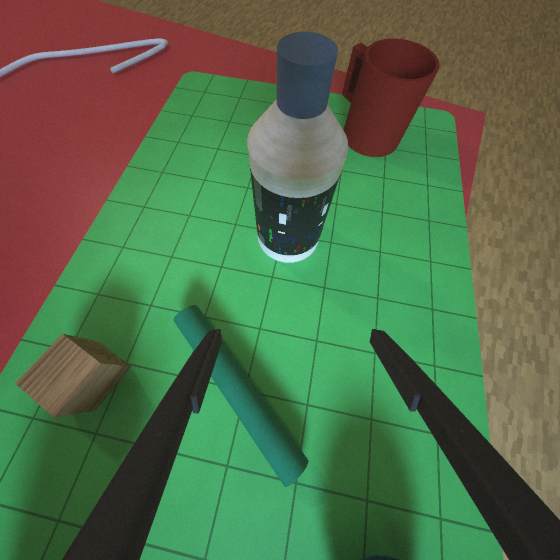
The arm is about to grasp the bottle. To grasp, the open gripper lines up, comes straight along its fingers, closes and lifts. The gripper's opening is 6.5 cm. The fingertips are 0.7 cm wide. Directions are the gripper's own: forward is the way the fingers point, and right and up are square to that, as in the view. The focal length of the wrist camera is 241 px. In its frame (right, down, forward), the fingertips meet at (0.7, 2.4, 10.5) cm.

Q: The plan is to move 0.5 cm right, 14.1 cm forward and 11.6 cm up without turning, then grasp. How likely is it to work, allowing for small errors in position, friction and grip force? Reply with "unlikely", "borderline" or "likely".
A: likely

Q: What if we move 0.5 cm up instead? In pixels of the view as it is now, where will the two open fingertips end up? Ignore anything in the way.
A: (220, 324) and (372, 324)

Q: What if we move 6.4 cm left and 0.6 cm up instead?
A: (66, 323) and (223, 323)
